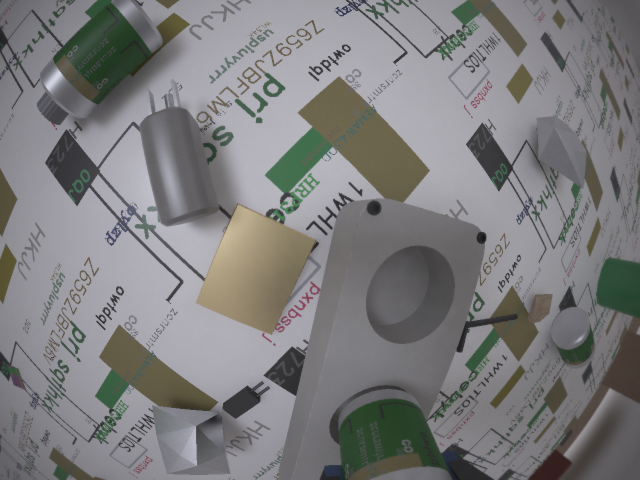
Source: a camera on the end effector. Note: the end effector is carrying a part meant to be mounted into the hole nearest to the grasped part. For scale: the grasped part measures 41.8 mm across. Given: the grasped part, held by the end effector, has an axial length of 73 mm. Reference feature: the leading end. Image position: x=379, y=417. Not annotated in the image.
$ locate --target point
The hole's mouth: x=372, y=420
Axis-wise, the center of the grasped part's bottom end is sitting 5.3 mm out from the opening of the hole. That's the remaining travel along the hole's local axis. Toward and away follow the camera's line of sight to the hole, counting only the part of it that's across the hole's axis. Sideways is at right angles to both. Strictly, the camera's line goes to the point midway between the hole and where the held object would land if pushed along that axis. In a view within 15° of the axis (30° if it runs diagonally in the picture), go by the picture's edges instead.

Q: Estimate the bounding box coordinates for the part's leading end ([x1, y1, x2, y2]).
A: [342, 389, 414, 440]
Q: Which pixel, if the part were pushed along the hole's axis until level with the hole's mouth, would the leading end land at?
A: x=375, y=411
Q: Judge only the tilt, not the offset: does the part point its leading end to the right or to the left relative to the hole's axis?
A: Right
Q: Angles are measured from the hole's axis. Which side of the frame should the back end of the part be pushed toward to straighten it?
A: Right
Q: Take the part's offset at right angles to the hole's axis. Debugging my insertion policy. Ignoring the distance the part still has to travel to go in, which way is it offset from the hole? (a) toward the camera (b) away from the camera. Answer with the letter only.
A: a
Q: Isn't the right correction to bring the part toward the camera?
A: No
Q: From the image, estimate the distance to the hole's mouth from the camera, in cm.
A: 16.0 cm
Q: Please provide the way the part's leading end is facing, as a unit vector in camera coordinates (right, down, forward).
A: [0.00, -0.15, 0.99]
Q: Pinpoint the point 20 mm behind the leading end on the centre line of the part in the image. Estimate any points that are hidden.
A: x=386, y=445
